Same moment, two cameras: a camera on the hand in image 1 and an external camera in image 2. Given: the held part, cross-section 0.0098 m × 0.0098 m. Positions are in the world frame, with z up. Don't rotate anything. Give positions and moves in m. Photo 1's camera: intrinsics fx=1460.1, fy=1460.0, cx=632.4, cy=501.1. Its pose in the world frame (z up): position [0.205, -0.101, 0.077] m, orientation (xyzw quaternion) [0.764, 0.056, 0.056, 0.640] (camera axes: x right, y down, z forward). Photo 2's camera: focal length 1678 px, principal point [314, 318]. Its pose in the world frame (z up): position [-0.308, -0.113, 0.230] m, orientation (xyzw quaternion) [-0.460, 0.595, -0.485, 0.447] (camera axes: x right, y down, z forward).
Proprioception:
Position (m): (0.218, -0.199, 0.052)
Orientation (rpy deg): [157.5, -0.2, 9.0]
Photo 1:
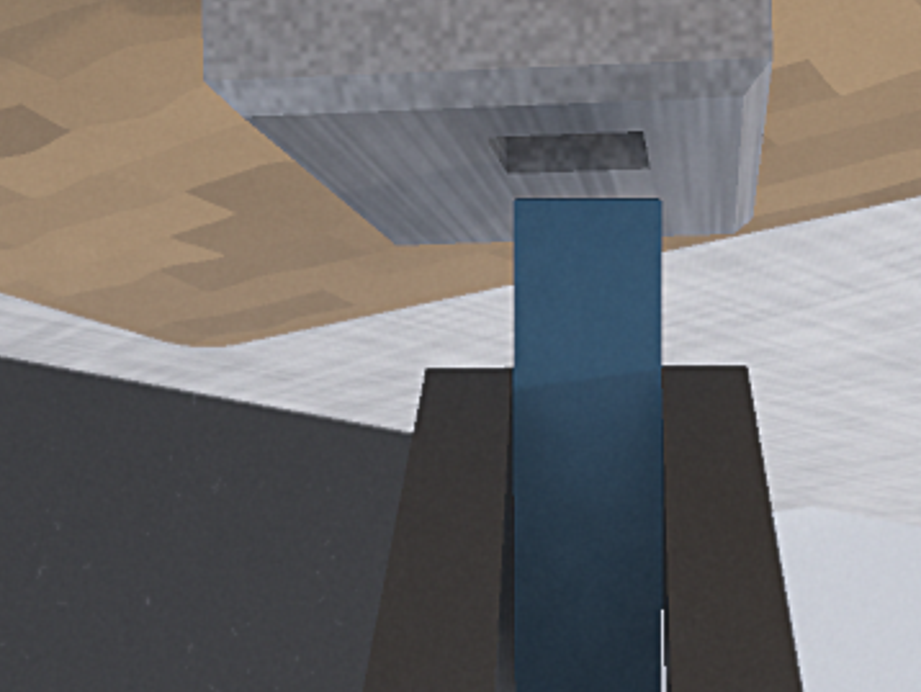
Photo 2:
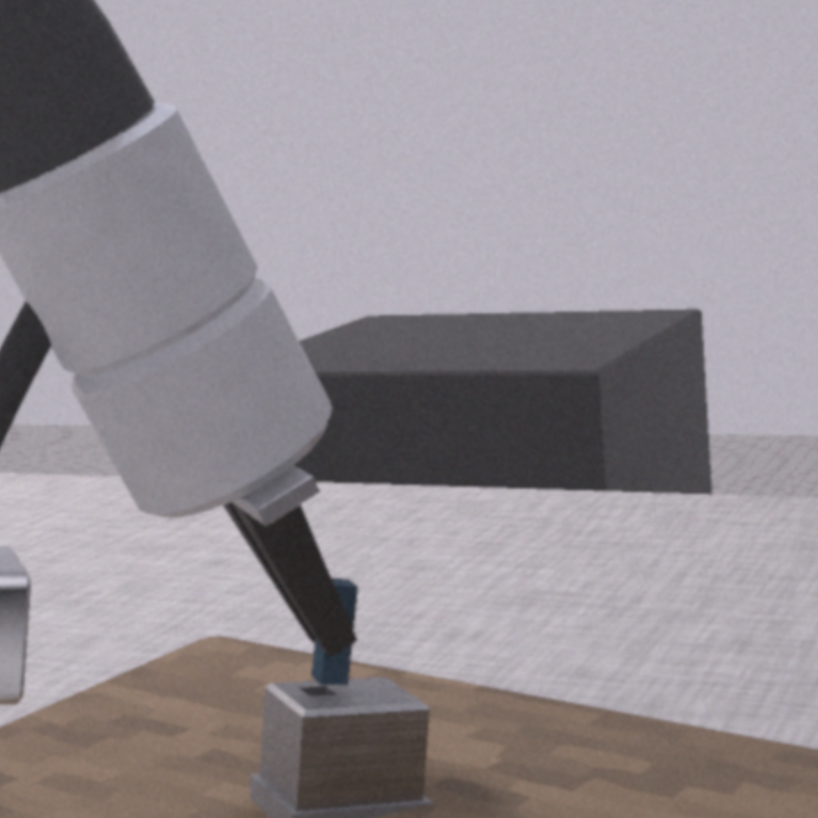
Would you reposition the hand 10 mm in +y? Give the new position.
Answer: (0.218, -0.189, 0.052)

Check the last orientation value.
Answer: [157.5, -0.2, 9.0]
